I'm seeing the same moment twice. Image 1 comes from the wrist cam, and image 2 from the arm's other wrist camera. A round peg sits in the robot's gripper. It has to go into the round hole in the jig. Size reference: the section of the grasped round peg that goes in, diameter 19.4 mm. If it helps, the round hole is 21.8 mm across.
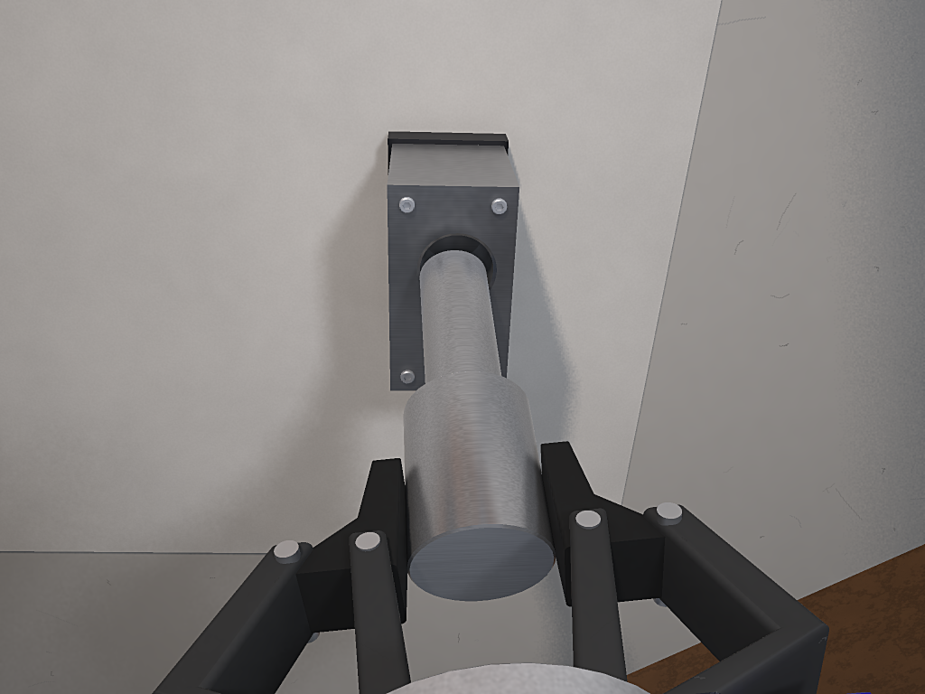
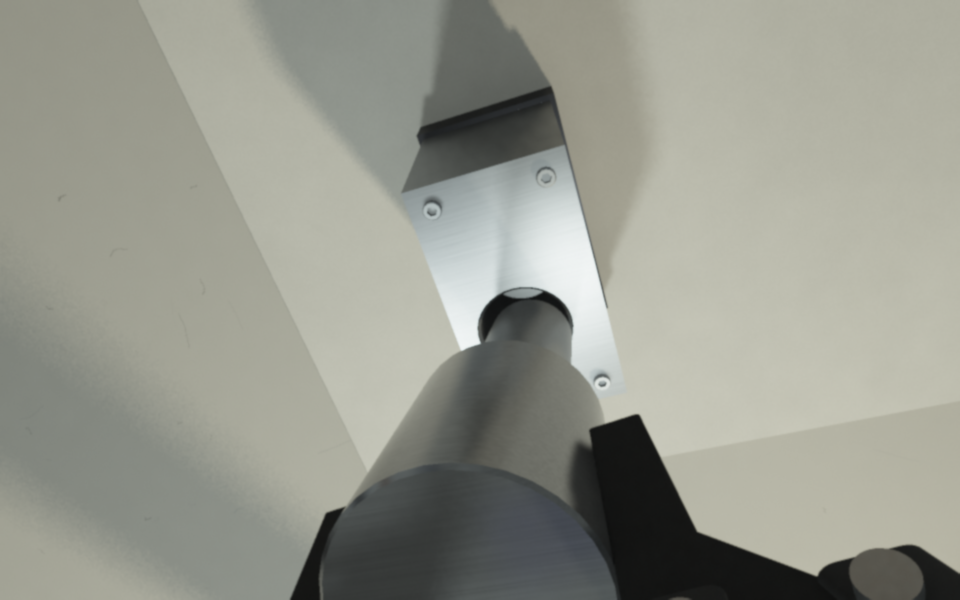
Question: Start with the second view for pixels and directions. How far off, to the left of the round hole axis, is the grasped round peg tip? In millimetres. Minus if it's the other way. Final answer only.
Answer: -1.3
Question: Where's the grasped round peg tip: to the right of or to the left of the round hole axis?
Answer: Right
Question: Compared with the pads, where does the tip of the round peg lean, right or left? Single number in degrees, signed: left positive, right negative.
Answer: 0
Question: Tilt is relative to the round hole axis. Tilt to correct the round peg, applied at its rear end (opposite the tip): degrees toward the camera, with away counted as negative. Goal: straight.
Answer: -16°
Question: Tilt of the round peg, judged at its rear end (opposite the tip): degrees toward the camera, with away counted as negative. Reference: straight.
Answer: 16°
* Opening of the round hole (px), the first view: [456, 271]
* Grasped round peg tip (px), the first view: [453, 276]
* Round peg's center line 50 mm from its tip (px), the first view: [466, 408]
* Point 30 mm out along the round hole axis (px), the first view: [461, 316]
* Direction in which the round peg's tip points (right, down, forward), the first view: [-0.08, -0.71, 0.70]
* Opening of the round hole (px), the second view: [525, 329]
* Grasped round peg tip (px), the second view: [531, 339]
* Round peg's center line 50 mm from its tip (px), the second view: [509, 427]
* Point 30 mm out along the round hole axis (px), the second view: [530, 405]
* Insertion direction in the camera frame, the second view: [0.03, -0.48, 0.88]
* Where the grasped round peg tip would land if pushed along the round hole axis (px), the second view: [530, 329]
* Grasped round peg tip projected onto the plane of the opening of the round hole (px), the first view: [452, 270]
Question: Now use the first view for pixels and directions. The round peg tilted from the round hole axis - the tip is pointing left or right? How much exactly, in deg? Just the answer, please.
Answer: 0 degrees
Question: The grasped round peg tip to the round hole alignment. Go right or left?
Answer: Right
